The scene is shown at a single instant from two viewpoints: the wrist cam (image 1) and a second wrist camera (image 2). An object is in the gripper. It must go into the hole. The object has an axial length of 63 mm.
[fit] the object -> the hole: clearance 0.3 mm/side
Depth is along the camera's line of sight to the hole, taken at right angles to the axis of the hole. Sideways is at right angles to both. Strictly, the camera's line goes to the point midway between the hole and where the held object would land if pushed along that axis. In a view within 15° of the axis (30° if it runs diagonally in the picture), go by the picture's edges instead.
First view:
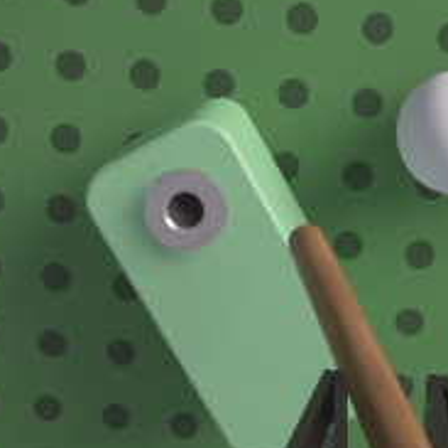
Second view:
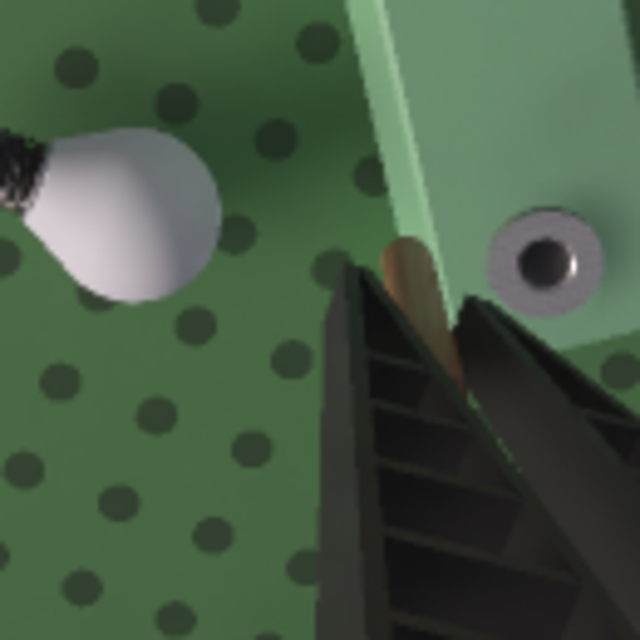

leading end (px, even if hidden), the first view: (305, 240)
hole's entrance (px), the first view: (184, 211)
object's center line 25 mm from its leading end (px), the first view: (338, 313)
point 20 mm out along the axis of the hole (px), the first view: (164, 245)
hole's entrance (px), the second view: (546, 265)
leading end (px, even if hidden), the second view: (407, 260)
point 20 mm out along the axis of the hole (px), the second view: (595, 327)
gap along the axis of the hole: 13.9 mm
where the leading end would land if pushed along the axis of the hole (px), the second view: (383, 221)
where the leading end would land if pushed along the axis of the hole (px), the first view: (308, 217)

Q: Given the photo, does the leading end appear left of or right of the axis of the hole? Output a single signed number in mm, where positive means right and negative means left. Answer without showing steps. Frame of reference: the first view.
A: 22.0

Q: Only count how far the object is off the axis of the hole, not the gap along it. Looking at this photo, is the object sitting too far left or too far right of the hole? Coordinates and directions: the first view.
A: It's sitting too far right.

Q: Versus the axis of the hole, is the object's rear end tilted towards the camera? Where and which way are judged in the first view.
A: no

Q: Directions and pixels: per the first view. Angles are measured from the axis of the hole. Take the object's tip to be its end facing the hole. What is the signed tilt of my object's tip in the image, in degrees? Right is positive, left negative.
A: -15°

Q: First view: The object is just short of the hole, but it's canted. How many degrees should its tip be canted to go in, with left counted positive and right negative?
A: -15°

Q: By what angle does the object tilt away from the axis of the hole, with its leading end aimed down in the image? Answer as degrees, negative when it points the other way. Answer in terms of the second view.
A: 10

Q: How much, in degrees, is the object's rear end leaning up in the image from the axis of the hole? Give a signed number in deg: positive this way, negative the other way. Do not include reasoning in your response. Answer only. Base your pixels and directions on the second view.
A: 10
